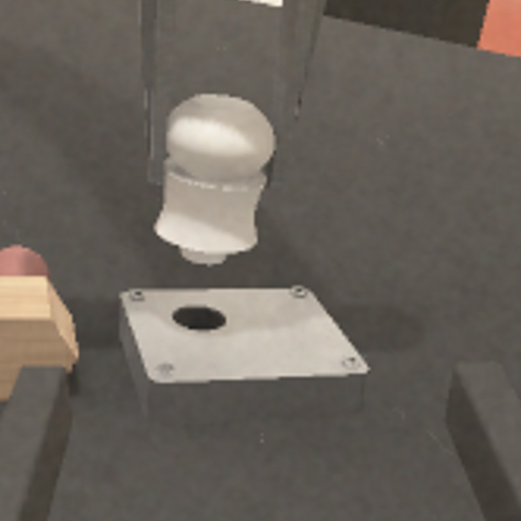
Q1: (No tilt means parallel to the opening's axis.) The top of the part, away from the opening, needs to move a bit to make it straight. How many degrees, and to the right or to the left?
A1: 2° to the left
